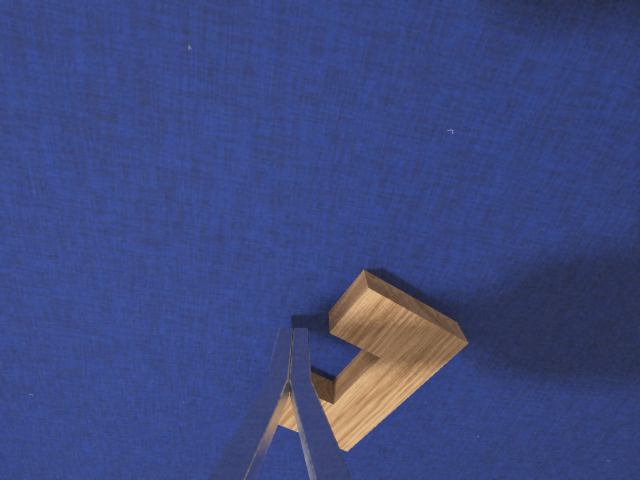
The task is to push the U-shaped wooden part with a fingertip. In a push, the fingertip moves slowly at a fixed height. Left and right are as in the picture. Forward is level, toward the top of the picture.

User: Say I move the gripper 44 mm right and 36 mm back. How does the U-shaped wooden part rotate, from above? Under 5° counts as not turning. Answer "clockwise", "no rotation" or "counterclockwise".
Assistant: no rotation

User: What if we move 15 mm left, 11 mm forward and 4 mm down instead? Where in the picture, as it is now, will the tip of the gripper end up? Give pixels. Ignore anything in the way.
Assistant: (260, 313)

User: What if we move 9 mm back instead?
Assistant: (294, 349)
